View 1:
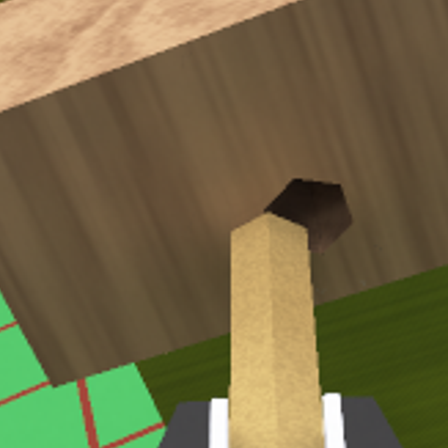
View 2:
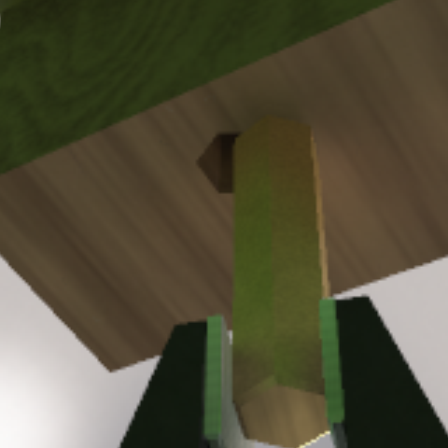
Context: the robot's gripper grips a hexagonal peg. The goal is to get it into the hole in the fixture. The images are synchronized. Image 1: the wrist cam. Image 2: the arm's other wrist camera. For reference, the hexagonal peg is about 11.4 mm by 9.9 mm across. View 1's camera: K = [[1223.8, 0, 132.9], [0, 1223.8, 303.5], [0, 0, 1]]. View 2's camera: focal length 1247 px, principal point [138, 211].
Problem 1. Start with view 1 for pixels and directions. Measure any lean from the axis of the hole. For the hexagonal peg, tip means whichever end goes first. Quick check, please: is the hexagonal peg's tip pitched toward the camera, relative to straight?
Yes

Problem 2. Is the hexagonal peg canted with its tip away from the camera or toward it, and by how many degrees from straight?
Tip toward the camera, 4°

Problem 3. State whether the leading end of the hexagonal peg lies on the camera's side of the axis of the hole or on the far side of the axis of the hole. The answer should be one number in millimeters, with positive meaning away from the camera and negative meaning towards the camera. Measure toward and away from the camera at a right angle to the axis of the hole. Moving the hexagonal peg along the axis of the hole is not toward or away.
+2.5

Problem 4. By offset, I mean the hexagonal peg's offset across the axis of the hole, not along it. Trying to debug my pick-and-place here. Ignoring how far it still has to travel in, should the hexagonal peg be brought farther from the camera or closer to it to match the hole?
Closer

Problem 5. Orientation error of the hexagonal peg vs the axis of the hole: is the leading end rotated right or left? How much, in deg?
3° right

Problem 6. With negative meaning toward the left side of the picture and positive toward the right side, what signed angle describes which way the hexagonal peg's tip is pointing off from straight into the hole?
+3°

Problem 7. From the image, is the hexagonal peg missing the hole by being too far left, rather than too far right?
Yes

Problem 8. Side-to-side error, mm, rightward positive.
-5.7 mm

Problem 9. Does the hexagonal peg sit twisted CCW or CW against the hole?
It sits twisted 17° CW.

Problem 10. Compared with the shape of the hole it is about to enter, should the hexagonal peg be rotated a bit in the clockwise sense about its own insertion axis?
No
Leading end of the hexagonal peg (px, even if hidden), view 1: [269, 245]
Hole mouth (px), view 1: [308, 216]
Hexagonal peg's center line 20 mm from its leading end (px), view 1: [272, 340]
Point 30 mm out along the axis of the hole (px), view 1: [333, 346]
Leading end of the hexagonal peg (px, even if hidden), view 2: [276, 147]
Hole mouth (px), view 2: [241, 163]
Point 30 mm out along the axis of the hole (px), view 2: [234, 332]
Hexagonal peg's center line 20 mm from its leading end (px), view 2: [280, 244]
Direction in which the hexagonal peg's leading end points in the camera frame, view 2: [0.07, -0.61, 0.79]
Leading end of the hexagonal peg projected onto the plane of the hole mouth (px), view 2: [276, 140]
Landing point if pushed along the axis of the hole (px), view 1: [268, 239]
